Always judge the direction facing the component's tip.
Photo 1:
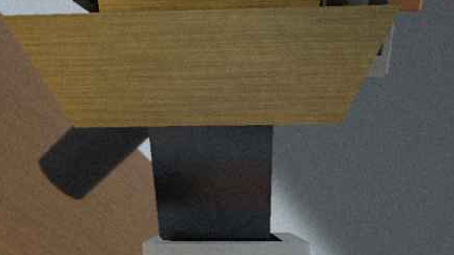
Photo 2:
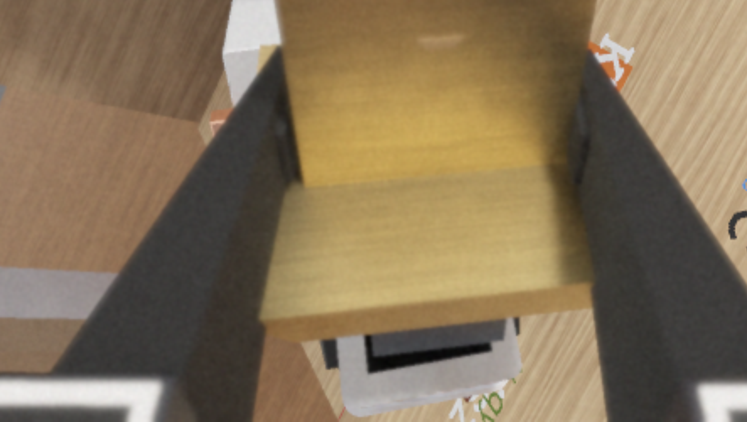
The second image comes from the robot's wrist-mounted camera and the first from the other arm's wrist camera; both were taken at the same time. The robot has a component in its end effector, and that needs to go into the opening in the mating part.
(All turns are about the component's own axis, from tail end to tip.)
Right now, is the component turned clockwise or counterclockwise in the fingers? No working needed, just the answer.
clockwise
